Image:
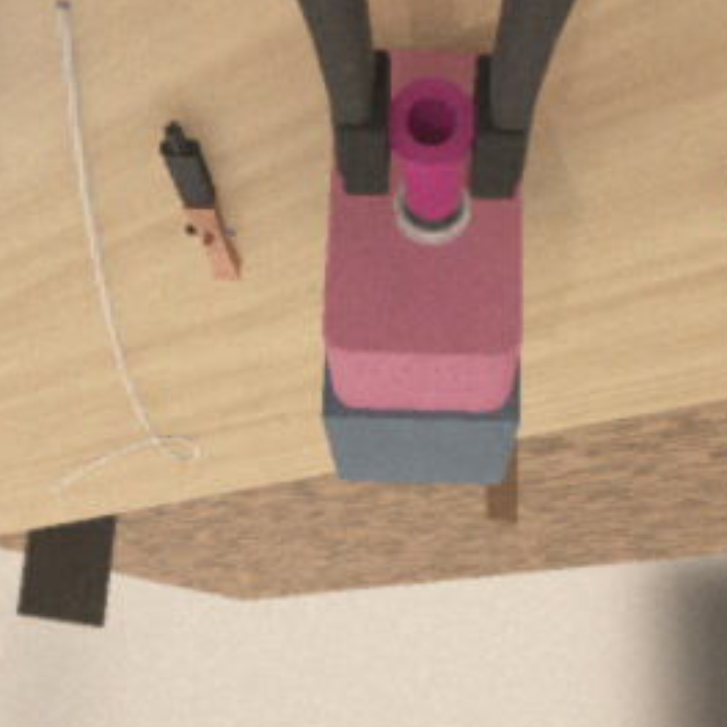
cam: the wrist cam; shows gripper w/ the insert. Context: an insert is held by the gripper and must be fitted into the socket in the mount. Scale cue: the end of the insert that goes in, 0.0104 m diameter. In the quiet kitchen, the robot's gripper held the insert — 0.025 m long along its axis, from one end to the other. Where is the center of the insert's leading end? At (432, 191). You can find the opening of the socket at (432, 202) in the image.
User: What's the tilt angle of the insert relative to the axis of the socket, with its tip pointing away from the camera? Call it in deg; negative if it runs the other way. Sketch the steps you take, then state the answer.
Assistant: If it were straight, the insert would be seen about 34° from end-on
It's seen about 24° from end-on
Its rear end leans 34 - 24 = 10° closer to the camera, so its tip points farther from the camera
Answer: 10
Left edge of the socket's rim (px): (400, 201)
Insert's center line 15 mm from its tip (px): (431, 153)
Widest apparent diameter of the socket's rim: 63 px
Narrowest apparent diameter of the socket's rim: 55 px
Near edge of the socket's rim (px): (431, 230)
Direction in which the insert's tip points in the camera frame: [0.01, 0.07, 1.00]
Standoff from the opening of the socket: 3.3 mm
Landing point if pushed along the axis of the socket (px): (432, 202)
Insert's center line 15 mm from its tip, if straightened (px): (434, 137)
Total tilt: 11 degrees
